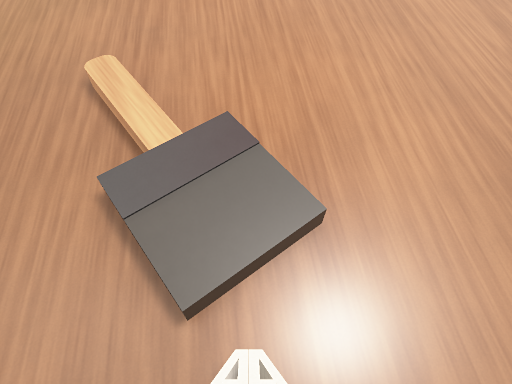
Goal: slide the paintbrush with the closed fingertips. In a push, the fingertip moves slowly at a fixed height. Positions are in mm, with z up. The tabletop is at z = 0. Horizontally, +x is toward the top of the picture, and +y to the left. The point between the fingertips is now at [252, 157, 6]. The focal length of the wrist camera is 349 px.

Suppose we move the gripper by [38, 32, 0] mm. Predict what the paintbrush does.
It slides, and turns clockwise by about 10° (seen from above).
